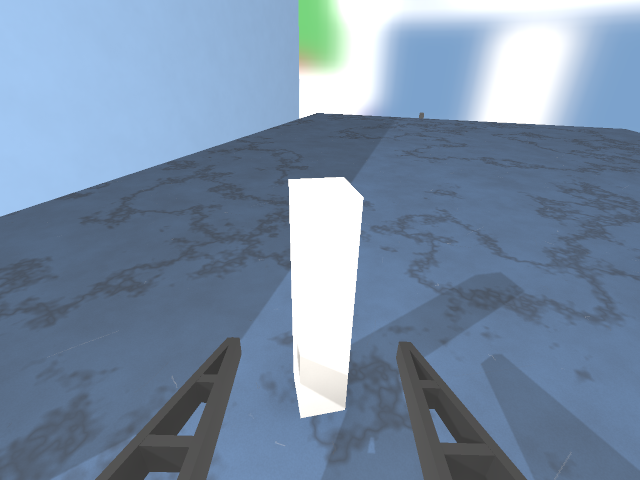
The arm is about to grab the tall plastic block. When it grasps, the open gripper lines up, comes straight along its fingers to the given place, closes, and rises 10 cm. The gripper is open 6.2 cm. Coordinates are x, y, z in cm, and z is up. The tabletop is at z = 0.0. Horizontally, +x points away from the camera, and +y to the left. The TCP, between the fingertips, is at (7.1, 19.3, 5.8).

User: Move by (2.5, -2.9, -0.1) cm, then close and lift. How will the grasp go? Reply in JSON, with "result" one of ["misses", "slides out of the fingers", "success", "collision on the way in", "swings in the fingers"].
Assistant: {"result": "collision on the way in"}

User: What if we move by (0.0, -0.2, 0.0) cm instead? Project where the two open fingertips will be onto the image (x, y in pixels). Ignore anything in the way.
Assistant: (246, 345) and (403, 349)

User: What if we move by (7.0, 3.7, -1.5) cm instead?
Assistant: (207, 277) and (309, 279)
